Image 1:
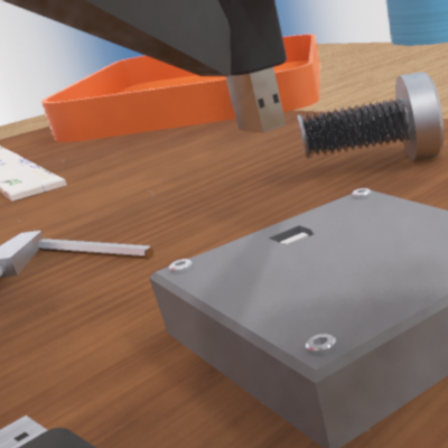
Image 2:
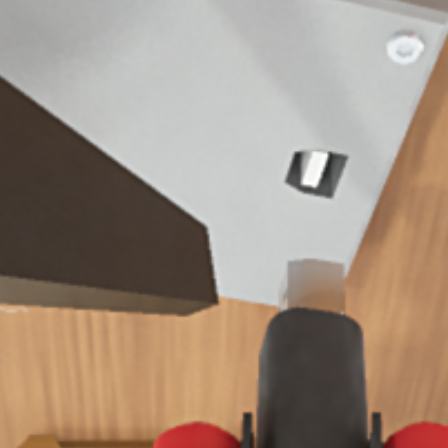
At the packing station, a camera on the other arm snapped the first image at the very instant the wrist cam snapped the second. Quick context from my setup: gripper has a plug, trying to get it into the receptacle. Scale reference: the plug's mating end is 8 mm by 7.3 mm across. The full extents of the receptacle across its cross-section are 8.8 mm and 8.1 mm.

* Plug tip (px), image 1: (264, 126)
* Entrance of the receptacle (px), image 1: (293, 235)
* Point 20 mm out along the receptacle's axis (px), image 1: (275, 150)
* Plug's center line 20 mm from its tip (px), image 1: (241, 25)
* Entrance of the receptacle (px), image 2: (315, 172)
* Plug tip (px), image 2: (309, 279)
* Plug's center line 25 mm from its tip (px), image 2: (311, 423)
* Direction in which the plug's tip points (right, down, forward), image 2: [-0.01, -0.69, 0.72]
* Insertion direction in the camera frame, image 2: [-0.02, -0.71, 0.70]
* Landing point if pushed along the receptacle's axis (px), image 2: (306, 158)
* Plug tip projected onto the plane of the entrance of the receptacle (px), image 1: (289, 240)
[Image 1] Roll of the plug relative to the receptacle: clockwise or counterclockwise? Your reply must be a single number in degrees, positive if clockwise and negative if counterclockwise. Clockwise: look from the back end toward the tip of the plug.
-2
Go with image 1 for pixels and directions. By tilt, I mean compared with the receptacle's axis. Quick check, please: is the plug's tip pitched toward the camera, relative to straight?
No
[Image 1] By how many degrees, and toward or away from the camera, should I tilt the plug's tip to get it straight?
2 degrees, toward the camera.
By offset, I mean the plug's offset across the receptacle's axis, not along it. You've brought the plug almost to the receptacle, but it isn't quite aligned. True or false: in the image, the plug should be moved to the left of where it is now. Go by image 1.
False
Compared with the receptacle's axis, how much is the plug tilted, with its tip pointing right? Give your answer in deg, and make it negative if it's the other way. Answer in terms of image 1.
1
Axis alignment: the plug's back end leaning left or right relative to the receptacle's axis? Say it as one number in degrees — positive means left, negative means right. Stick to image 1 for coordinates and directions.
1
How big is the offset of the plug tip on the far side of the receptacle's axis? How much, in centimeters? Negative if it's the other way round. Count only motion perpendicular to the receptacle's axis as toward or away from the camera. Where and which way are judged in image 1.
-0.28
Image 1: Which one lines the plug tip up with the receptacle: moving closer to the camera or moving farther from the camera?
Farther
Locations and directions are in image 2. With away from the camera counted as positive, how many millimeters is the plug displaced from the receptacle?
-2.8 mm
